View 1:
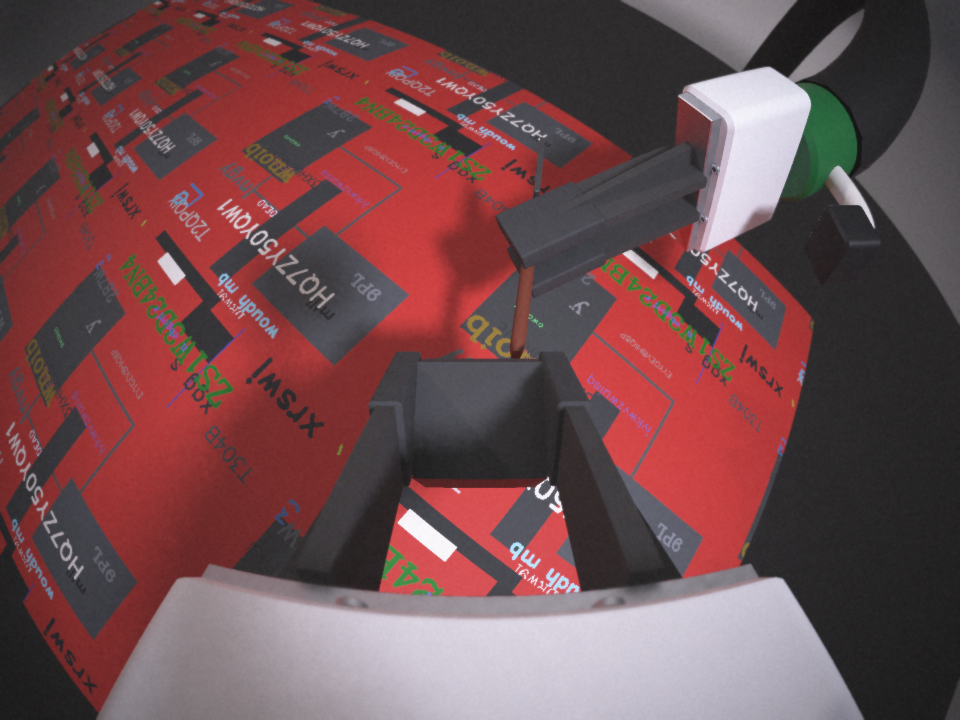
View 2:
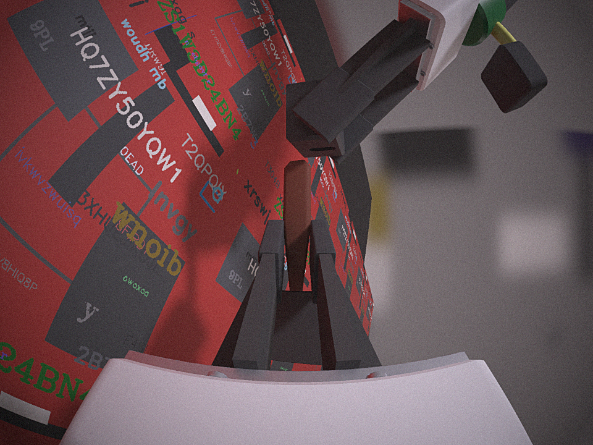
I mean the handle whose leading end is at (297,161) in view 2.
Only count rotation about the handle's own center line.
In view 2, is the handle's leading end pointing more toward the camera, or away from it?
Away
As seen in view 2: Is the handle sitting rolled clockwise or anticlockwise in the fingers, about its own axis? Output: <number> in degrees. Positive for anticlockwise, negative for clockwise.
15
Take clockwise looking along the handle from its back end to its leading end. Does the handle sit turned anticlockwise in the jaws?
Yes
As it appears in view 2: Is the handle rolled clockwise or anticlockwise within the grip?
Anticlockwise
